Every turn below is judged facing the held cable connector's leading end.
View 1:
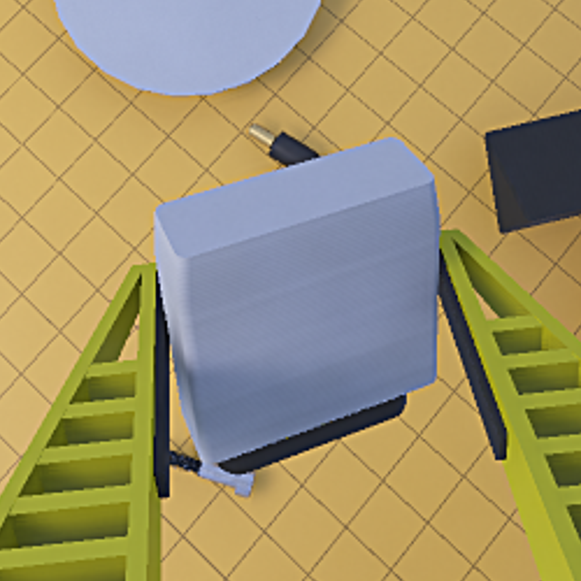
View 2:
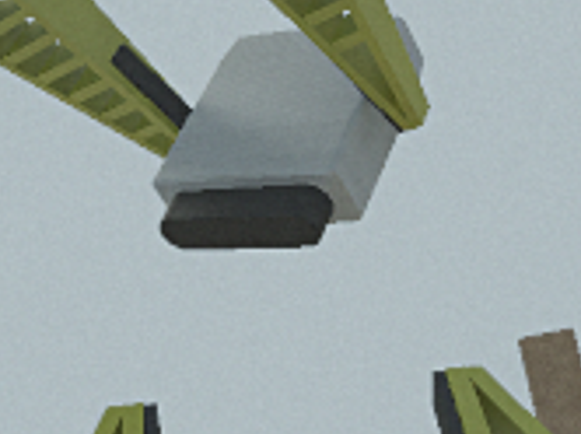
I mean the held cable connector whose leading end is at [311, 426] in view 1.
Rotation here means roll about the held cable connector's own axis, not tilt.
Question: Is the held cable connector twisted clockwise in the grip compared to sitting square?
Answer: yes
